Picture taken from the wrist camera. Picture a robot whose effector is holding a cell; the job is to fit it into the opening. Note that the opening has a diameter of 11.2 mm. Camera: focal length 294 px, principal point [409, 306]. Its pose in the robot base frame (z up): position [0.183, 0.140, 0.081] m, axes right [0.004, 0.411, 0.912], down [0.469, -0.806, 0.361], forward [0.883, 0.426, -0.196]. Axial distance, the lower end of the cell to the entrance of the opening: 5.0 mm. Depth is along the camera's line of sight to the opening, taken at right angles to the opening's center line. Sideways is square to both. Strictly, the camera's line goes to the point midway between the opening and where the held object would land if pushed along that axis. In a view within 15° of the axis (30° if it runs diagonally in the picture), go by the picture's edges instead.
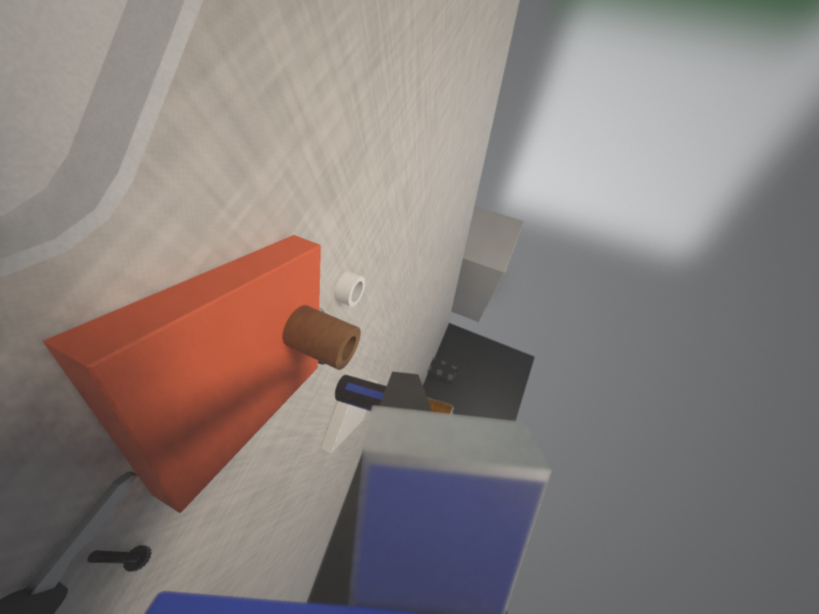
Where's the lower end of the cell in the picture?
[340, 387]

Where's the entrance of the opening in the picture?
[349, 348]

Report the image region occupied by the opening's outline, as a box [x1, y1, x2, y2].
[341, 336, 355, 360]

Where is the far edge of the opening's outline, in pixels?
[352, 350]

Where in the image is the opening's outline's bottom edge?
[342, 360]

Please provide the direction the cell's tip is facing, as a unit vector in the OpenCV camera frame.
[-0.95, -0.20, 0.25]

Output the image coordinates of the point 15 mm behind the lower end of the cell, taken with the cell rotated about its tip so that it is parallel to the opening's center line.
[374, 403]

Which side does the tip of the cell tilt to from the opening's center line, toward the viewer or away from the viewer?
away

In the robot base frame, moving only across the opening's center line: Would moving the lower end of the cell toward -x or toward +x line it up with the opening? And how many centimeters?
-x, 0.06 cm

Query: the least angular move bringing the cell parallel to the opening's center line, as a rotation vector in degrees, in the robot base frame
[7, 7, 0]

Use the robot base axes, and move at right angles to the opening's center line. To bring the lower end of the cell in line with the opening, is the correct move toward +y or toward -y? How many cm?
+y, 1.53 cm

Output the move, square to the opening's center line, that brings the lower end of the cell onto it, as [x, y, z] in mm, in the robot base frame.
[-0.6, 15.3, 0.0]

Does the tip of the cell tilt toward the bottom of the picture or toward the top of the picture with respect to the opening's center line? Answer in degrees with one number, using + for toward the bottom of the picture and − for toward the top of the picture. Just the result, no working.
+8

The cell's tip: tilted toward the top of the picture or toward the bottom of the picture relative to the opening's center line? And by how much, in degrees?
down, 8°

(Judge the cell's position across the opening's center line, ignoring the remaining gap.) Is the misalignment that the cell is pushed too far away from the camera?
No
